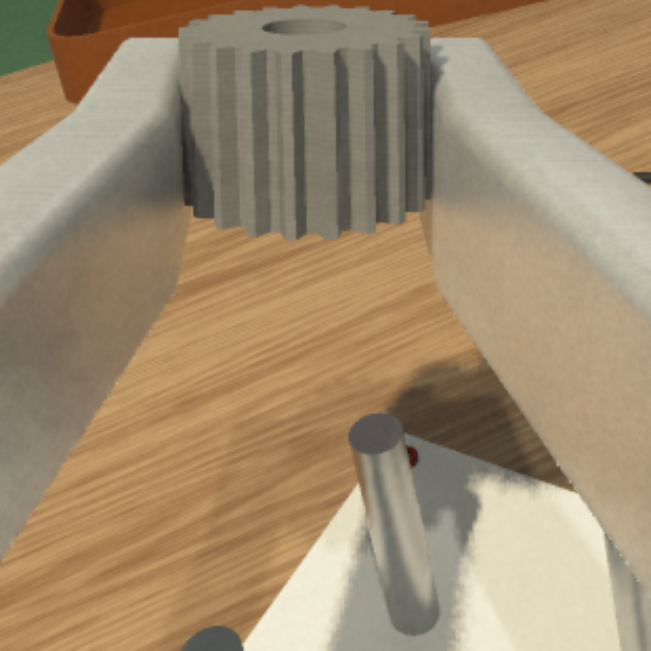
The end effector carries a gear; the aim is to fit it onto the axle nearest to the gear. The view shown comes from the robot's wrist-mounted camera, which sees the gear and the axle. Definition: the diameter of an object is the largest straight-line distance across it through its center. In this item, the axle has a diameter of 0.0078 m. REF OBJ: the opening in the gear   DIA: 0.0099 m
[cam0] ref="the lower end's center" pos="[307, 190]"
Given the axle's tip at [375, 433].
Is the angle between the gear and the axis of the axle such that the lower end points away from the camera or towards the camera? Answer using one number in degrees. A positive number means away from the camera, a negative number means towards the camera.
-8

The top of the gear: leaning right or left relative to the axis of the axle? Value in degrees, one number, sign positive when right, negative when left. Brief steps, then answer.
Lower end at [307, 190]
10 mm back along its center line: [305, 108]
If it were straight, that would be at [290, 114]
The difference has a component of 16.1 px right
At about 8.59 px/mm, that's 16.1 / 8.59 = 1.9 mm
Its top leans asin(1.9 / 10) = 11° that way, so its lower end points left
Answer: 11

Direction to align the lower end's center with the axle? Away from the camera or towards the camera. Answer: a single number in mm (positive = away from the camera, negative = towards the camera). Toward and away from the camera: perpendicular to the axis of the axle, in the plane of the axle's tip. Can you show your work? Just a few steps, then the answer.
Lower end at [307, 190], axle at [375, 433]
Gap along the axis ≈ 46.3 mm
Pushed straight on, it lands at [377, 503]
Its miss has a component of 68.7 px towards the camera
Scale that way ≈ 5.68 px/mm
Offset = 68.7 / 5.68 = 12.1 mm
Answer: 12.1

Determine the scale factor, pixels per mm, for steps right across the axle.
7.0

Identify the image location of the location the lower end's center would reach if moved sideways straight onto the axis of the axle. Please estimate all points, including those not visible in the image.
[311, 142]
